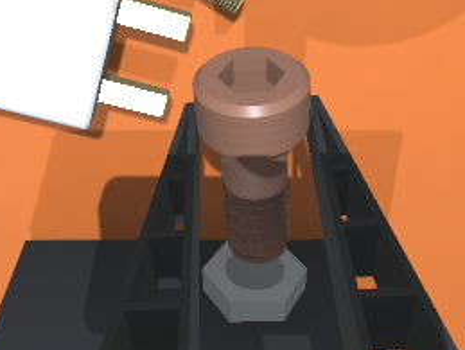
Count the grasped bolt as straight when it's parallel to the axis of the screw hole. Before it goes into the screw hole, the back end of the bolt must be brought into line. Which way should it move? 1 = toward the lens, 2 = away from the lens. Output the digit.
2
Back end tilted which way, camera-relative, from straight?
Toward the camera.
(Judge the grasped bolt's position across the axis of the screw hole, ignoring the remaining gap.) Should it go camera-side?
No.
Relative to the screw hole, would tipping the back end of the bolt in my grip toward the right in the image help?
Yes
